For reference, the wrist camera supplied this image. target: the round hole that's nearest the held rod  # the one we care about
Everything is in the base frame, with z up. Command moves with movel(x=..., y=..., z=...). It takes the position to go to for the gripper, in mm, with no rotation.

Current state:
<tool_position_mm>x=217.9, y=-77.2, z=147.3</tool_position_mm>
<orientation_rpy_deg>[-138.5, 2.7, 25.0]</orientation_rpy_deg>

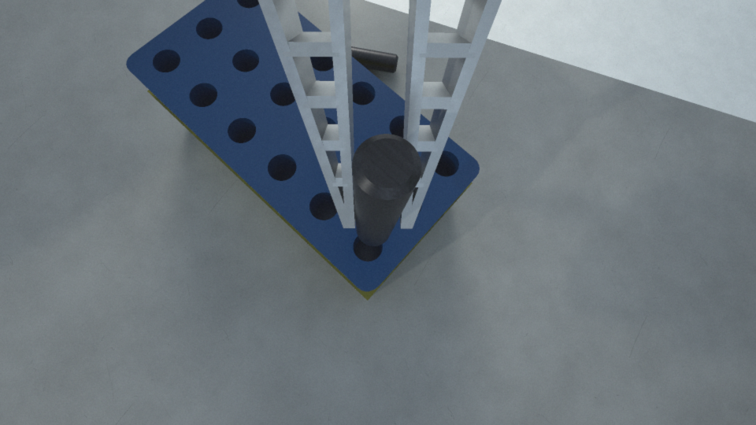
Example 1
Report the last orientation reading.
[-138.5, 2.7, 25.0]
